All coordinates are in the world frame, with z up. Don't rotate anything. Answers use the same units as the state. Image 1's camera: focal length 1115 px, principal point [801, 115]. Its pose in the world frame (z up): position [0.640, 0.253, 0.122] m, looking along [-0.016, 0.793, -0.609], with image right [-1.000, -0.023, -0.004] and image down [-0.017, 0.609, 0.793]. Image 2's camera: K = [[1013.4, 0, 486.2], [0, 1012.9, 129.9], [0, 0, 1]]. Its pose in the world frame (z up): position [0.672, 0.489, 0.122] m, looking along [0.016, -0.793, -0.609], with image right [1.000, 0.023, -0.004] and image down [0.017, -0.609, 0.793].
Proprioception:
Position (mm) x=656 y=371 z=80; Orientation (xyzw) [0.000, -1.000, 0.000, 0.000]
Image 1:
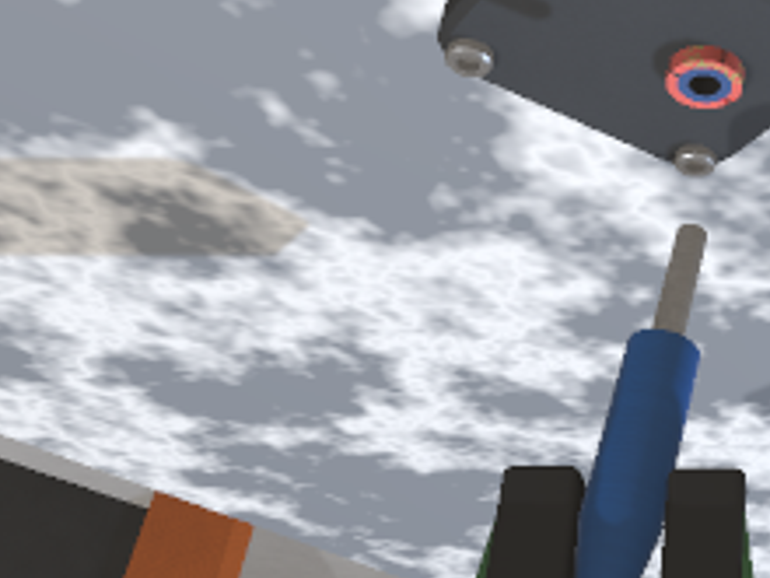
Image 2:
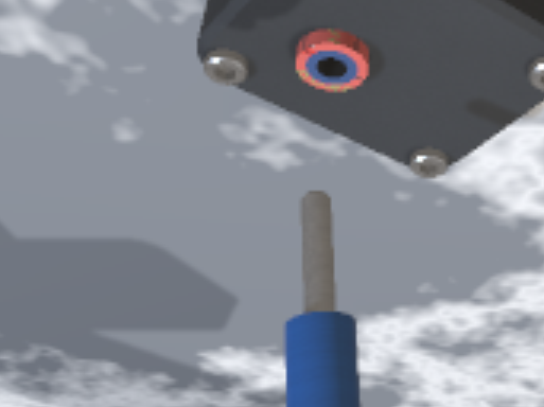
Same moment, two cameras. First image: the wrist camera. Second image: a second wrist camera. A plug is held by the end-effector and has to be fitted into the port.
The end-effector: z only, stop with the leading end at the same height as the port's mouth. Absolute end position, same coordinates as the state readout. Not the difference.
x=656 y=371 z=57
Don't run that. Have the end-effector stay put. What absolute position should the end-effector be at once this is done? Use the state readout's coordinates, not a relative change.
x=656 y=371 z=80
